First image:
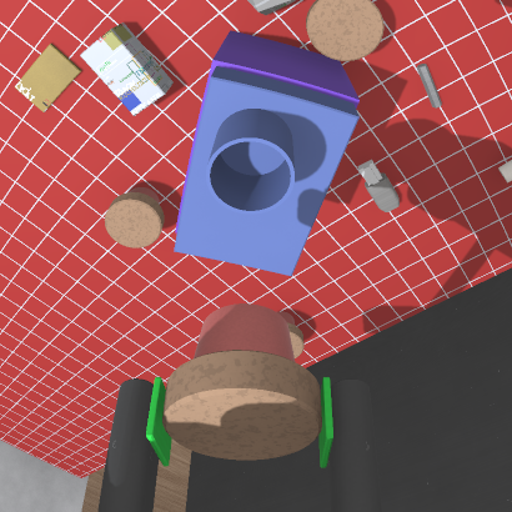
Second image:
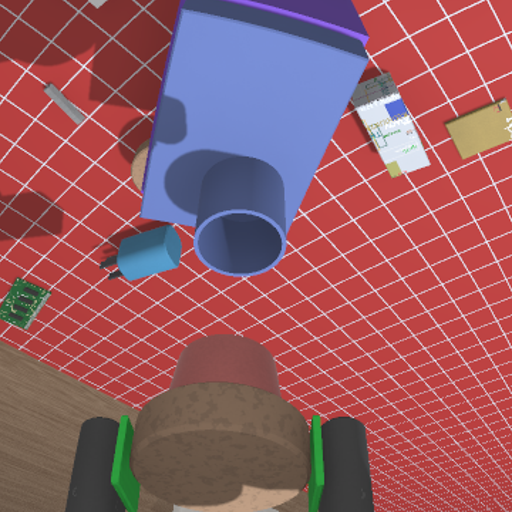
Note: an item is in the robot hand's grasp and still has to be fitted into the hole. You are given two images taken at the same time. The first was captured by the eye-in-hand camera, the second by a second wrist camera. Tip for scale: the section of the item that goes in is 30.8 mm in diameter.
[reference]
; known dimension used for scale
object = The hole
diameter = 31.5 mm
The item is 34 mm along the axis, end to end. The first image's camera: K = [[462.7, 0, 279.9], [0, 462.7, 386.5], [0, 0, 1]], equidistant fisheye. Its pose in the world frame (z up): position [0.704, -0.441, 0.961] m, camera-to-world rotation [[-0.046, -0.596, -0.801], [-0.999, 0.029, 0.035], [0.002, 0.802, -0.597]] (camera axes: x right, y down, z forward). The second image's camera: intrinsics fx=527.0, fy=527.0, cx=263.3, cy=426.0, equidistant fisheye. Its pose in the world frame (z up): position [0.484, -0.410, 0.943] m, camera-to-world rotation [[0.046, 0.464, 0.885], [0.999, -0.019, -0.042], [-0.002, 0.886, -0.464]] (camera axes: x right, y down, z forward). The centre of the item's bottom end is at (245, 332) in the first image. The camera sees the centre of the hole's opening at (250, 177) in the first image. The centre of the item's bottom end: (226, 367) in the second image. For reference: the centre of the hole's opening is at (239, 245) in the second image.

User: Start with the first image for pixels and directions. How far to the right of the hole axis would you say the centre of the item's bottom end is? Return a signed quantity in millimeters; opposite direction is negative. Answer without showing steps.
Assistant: +2.9
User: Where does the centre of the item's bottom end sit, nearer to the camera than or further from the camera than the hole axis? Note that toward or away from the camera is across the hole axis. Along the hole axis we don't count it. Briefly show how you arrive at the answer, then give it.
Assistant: The first image: leading end at (245, 332), hole at (250, 177)
The second image: leading end at (226, 367), hole at (239, 245)
Let g be the gap along the axis, d the offset away from the first image's camera, and s the offset to the right in the first image
s ≈ 2.9 mm
In the first image it looks 46.4 mm out along the axis: 0.46 g + 0.89 d - 0.01 s = 46.4
In the second image it looks 33.1 mm out along the axis: 0.68 g - 0.73 d - 0.03 s = 33.1
Solving: g = 67.4 mm, d = 17.3 mm
Final answer: further
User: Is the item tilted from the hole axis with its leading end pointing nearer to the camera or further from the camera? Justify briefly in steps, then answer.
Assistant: If it were straight, the item would be seen about 47° from end-on
It's seen about 53° from end-on
Its rear end leans 53 - 47 = 6° further from the camera, so its leading end points nearer to the camera
Final answer: nearer
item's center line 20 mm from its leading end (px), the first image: (243, 388)
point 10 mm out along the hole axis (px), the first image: (248, 189)
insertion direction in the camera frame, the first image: [0.00, -0.80, 0.60]
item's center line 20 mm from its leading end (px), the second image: (222, 429)
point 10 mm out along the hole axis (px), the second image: (239, 263)
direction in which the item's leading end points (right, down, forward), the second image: [0.01, -0.83, 0.55]
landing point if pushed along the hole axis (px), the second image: (235, 209)
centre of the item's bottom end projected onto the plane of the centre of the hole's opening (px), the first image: (254, 214)
